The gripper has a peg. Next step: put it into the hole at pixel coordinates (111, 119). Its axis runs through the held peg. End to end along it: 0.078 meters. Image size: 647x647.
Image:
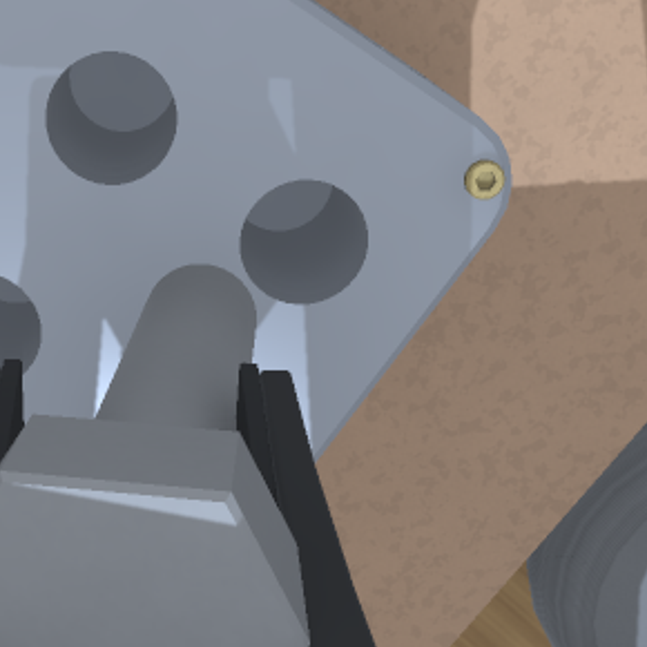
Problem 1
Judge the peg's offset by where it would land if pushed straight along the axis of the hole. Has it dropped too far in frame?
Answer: Yes
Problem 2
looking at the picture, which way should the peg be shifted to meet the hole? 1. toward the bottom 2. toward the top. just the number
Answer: 2
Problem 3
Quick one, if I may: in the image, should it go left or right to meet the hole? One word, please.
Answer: left
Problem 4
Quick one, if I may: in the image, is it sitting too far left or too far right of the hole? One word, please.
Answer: right
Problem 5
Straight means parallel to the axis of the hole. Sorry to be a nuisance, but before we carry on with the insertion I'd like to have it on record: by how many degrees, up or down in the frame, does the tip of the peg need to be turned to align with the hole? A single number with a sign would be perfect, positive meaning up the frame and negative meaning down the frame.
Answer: +2°
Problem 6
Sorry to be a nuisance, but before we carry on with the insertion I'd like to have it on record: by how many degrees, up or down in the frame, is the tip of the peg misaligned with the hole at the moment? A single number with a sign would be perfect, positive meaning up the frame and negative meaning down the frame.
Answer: -2°
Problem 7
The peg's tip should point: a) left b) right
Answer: a
